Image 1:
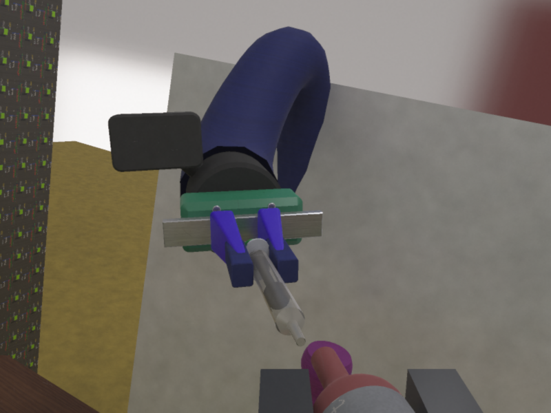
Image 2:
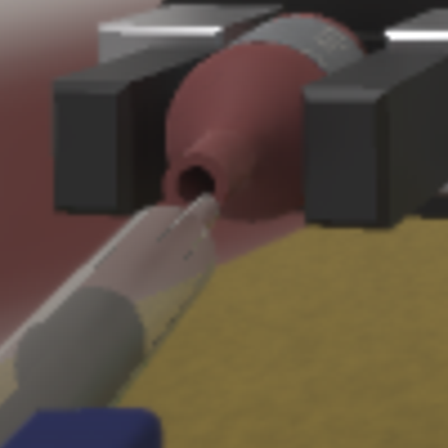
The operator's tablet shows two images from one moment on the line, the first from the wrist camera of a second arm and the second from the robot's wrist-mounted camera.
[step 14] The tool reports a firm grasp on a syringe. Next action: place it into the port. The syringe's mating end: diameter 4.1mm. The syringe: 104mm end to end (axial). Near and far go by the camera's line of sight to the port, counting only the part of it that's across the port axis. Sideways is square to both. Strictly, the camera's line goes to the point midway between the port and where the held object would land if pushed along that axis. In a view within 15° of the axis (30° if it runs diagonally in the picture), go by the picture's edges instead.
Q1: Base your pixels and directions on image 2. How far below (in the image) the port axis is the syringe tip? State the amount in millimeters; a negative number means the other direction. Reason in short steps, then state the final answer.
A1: Tip at (206, 208), port at (195, 185)
Gap along the axis ≈ 10.7 mm
Pushed straight in, it lands at (231, 185)
Its miss has a component of 0.8 px up in the image
Scale that way ≈ 7.81 px/mm
Offset = 0.8 / 7.81 = 0.1 mm
Answer: -0.1

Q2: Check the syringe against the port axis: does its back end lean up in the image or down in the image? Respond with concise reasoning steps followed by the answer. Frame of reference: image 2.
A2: Tip at (206, 208)
50 mm back along its center line: (36, 404)
If it were straight, that would be at (37, 375)
The difference has a component of 29.3 px down in the image
At about 11.74 px/mm, that's 29.3 / 11.74 = 2.5 mm
Its back end leans asin(2.5 / 50) = 3° that way, so its tip points up in the image
Answer: down

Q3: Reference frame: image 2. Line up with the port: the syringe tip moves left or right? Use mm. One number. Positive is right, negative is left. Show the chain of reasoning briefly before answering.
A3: Tip at (206, 208), port at (195, 185)
Gap along the axis ≈ 10.7 mm
Pushed straight in, it lands at (231, 185)
Its miss has a component of 35.5 px right
Scale that way ≈ 7.71 px/mm
Offset = 35.5 / 7.71 = 4.6 mm
Answer: -4.6
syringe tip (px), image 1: (300, 342)
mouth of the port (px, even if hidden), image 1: (323, 358)
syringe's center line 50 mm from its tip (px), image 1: (271, 286)
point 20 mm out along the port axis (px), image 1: (306, 326)
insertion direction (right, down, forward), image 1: [0.21, 0.25, -0.95]
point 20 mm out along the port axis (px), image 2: (143, 232)
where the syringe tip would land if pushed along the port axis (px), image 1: (309, 360)

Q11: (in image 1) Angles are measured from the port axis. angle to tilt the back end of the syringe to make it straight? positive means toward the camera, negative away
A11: +3°

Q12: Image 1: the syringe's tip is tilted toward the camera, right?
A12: yes
